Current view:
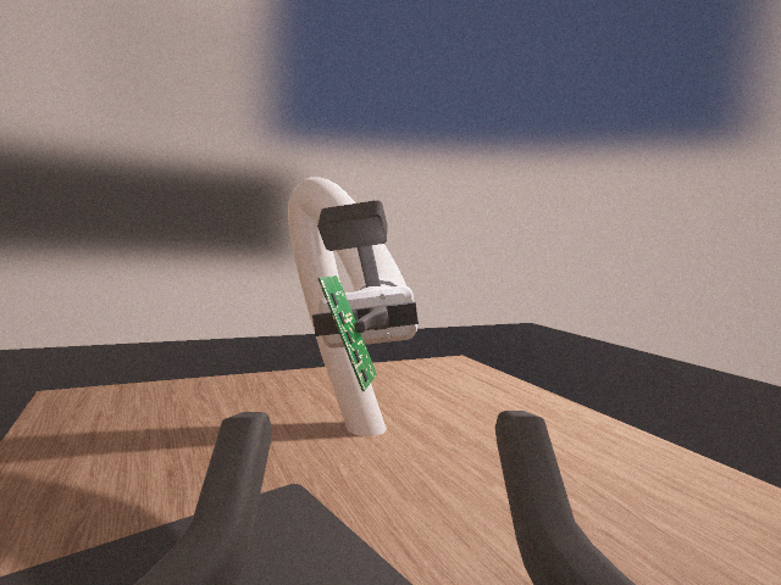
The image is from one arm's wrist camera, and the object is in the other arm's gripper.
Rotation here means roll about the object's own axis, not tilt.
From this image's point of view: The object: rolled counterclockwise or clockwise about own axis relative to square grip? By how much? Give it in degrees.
counterclockwise, 14°
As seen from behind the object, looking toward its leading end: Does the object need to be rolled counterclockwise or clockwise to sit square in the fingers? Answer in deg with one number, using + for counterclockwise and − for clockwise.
14
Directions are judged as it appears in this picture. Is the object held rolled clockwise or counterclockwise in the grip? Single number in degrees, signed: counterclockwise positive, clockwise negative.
14
